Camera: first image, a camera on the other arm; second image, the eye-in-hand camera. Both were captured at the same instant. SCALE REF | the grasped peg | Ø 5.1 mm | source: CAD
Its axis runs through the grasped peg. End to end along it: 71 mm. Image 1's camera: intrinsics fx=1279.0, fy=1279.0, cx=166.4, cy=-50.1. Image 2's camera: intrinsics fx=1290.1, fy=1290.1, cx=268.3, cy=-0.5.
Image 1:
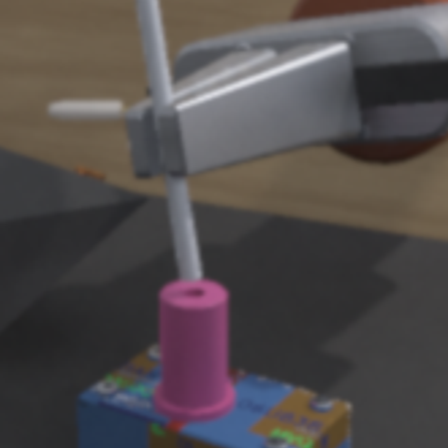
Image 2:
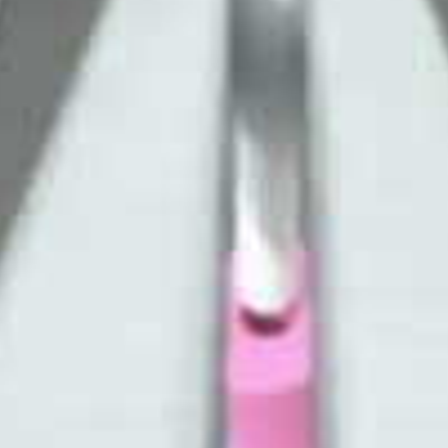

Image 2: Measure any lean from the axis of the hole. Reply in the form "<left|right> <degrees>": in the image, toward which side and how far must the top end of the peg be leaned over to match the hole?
left 11
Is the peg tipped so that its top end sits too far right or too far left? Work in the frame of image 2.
right
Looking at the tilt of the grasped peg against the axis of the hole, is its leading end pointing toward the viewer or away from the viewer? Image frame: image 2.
Away
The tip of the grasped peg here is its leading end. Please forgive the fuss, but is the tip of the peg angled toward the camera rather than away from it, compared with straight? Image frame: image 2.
No
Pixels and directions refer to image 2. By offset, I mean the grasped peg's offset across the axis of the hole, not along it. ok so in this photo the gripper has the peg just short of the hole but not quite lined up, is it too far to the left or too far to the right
too far to the right
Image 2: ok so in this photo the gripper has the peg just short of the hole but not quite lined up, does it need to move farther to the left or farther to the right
farther to the left
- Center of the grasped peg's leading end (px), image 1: (191,279)
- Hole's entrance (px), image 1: (193,292)
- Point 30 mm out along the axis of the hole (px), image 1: (193,175)
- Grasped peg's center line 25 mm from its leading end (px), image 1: (175,179)
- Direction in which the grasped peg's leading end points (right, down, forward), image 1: [0.16, 0.99, -0.01]
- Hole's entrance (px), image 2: (269,310)
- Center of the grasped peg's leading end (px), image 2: (268,289)
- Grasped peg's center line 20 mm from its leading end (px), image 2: (268,150)
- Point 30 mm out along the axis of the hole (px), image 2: (187,90)
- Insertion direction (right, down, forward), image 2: [0.21, 0.73, 0.65]
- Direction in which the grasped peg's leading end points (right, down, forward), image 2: [0.00, 0.71, 0.70]
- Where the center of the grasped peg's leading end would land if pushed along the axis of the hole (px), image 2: (276,309)
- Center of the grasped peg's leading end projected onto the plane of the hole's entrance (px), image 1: (191,292)
